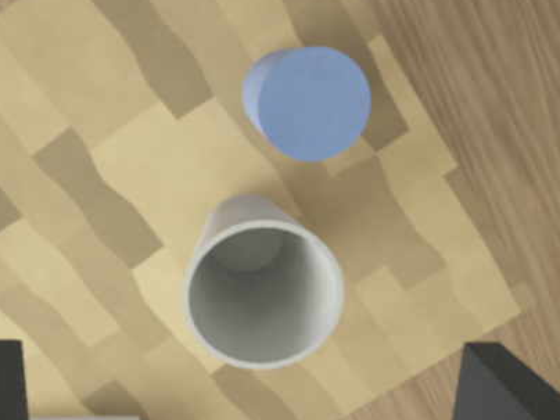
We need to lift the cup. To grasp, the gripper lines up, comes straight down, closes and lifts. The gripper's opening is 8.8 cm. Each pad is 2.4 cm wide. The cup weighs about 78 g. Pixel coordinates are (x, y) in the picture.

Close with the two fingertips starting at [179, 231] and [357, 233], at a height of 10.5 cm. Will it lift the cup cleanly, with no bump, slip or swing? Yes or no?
No
